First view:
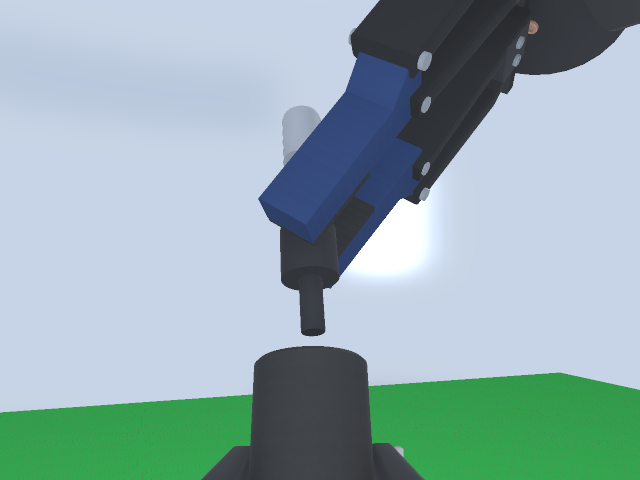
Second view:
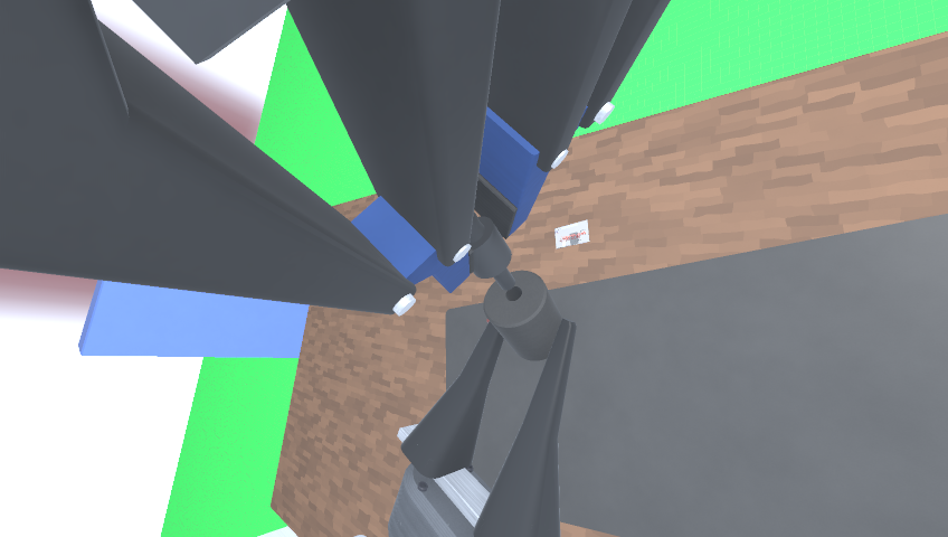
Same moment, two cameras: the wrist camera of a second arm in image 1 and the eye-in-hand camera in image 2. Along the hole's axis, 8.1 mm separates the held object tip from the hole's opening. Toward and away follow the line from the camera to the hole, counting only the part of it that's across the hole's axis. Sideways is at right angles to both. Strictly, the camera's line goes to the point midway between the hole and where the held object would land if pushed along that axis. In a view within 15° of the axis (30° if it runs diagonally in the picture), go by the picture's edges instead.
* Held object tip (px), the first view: [313, 332]
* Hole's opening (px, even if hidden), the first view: [308, 364]
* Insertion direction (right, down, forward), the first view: [0.02, 0.87, -0.49]
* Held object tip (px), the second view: [508, 284]
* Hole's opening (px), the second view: [513, 293]
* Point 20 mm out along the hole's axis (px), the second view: [494, 264]
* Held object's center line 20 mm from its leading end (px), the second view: [485, 252]
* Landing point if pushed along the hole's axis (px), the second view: [515, 295]
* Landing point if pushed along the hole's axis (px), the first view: [313, 363]

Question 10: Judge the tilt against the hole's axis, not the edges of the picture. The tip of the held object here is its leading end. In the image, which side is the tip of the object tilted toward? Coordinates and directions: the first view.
Right

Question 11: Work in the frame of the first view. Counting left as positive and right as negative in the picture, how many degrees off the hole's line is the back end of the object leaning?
3°

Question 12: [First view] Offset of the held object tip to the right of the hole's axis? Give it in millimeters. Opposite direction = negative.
1

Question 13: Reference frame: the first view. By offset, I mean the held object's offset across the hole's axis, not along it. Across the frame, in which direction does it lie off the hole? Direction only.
right
